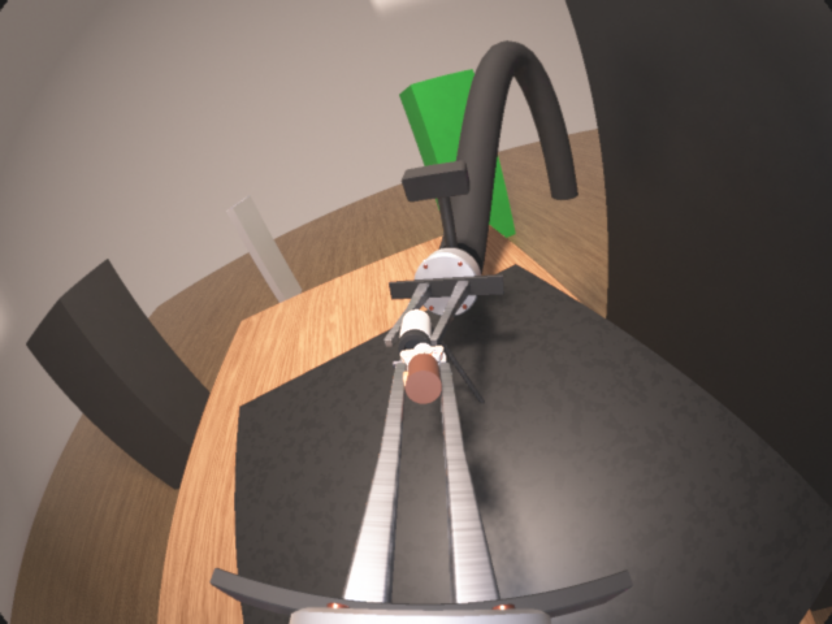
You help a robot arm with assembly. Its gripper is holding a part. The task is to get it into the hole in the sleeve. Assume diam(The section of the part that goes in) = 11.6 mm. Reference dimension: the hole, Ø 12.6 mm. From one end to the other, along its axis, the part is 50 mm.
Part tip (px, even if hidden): (423, 352)
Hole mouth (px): (414, 349)
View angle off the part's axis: 17.9°
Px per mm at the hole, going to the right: 1.7
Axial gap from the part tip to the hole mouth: 5 mm
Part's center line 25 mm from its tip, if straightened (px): (422, 375)
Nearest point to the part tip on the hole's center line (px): (414, 353)
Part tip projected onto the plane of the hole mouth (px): (423, 348)
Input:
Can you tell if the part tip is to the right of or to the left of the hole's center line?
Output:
Right
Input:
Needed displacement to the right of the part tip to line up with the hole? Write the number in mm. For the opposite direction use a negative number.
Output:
-5
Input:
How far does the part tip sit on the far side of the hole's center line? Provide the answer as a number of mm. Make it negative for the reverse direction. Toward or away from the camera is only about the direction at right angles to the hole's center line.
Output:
-1
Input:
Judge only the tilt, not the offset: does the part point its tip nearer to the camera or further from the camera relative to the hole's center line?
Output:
Further
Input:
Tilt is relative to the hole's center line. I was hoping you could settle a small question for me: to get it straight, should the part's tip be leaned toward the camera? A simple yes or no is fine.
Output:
Yes
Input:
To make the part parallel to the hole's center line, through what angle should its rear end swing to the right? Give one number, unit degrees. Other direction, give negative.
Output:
-0.3
